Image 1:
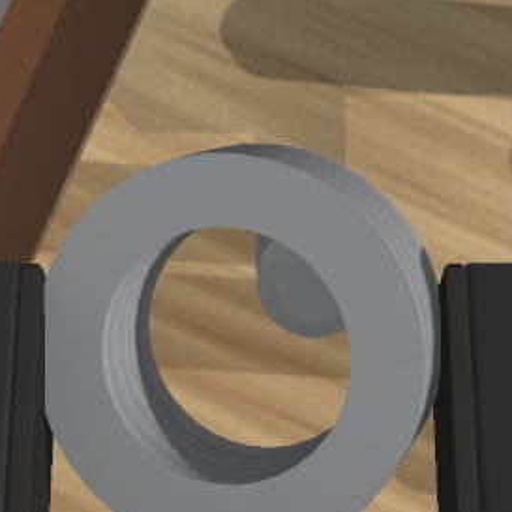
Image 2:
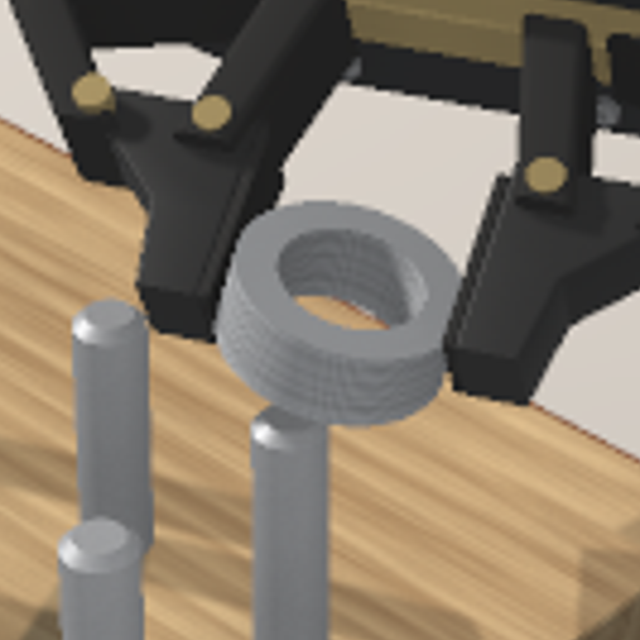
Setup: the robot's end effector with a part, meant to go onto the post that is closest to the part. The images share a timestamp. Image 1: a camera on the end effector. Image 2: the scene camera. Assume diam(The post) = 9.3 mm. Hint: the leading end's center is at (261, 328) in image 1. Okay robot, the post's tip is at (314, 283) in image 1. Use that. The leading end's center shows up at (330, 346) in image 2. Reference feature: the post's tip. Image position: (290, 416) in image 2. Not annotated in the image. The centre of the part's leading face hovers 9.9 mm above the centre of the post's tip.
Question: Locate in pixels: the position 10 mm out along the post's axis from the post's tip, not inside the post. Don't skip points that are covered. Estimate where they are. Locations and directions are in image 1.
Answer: (320, 305)
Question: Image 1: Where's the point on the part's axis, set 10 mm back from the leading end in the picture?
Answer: (226, 354)
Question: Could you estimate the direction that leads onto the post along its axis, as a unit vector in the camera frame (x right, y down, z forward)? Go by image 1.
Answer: [0.00, -0.03, 1.00]
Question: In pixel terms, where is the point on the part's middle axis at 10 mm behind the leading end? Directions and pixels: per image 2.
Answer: (350, 282)
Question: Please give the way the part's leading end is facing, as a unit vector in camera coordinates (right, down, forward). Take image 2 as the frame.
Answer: [-0.25, 0.79, 0.56]
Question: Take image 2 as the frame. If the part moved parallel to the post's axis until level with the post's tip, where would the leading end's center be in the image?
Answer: (330, 415)
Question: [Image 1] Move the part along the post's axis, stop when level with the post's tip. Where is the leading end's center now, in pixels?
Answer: (260, 304)
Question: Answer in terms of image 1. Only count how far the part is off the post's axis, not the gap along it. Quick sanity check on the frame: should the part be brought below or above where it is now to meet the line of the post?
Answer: Above
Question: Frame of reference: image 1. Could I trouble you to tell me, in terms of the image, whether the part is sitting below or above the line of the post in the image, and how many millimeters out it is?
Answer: Below, 1.7 mm
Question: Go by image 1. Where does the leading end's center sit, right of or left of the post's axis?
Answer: Left
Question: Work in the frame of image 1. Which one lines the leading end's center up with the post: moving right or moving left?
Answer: Right
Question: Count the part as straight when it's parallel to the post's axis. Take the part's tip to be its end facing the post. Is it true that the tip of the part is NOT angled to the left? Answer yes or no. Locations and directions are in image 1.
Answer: yes
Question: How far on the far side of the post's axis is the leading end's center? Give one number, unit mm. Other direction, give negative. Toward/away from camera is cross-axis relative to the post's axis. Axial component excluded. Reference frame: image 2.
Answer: +0.2
